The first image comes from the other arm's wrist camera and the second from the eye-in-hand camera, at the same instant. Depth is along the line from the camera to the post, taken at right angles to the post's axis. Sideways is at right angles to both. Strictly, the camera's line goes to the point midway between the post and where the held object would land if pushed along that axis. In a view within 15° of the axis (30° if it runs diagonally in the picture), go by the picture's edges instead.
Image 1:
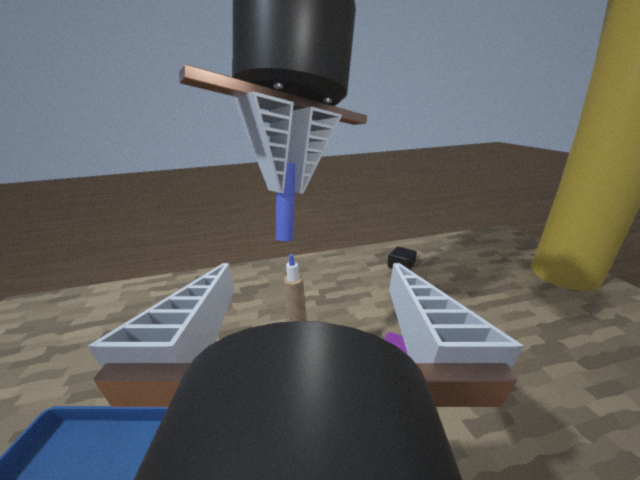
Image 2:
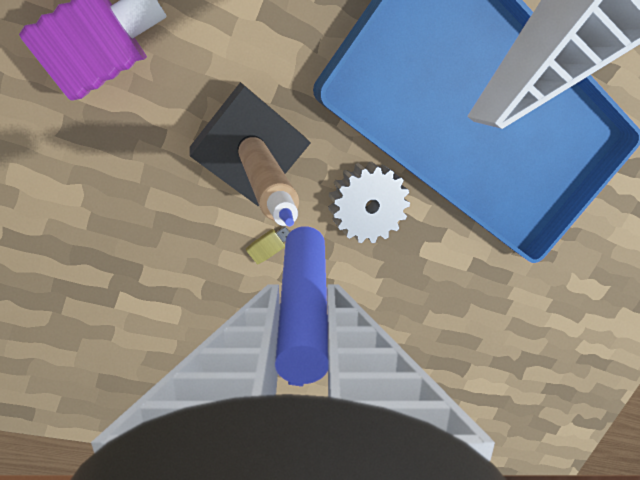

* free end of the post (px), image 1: [291, 255]
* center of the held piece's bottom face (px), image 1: [284, 239]
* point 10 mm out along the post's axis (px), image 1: [289, 242]
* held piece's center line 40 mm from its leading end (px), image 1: [285, 180]
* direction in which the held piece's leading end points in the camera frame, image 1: [-0.04, 0.98, 0.21]
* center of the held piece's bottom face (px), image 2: [305, 242]
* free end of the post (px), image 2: [289, 222]
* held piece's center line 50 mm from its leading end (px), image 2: [302, 361]
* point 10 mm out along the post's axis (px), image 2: [295, 233]
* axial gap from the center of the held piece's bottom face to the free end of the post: 12.6 mm
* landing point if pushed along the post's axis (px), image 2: [297, 228]
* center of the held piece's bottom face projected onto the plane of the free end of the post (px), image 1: [286, 255]
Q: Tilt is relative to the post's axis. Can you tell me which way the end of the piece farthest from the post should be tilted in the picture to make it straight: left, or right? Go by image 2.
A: Right
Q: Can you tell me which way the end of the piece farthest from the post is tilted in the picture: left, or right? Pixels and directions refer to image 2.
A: Left
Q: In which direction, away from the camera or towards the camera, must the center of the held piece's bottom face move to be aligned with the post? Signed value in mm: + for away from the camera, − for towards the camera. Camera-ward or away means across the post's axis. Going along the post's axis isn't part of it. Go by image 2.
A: -3.1
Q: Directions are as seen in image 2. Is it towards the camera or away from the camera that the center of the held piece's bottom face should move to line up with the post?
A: towards
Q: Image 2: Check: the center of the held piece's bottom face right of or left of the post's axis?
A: right
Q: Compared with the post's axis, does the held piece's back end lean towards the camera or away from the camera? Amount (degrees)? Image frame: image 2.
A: away, 3 degrees
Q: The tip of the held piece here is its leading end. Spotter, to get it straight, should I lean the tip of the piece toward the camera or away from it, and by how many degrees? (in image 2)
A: Away from the camera, 3°
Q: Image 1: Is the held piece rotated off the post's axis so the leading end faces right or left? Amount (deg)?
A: left, 7 degrees
